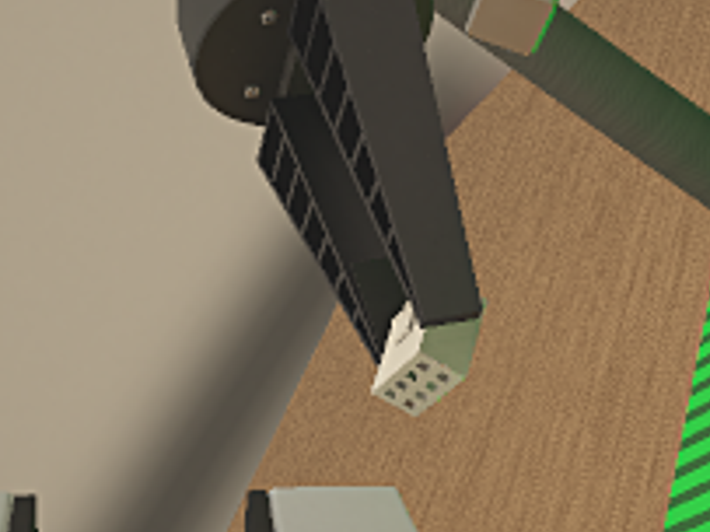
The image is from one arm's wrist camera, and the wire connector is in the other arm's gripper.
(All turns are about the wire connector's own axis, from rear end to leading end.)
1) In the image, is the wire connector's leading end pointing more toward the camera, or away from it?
toward
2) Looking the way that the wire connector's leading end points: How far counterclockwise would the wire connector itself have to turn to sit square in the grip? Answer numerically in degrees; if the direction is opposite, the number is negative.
-13.2
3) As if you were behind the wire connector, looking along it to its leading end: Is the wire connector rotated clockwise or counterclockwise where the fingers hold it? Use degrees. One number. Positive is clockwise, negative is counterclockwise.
-13.2
